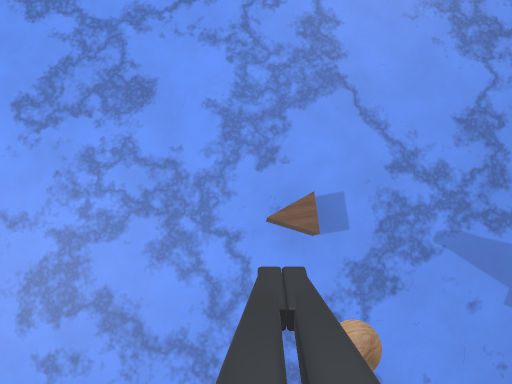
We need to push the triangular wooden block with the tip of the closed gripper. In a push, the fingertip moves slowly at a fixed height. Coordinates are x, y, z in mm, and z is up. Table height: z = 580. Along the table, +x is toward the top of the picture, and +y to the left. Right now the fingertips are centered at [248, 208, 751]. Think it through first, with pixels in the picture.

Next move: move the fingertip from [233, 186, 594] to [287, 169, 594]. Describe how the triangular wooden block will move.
Center of mass: [297, 216]
Path: [294, 281] to [312, 219]
Looking along the push, its line passes 14 mm right of the center of mass.
Pushing on the right turns it counterclockwise.
Answer: It slides, and turns counterclockwise by about 40° (seen from above).
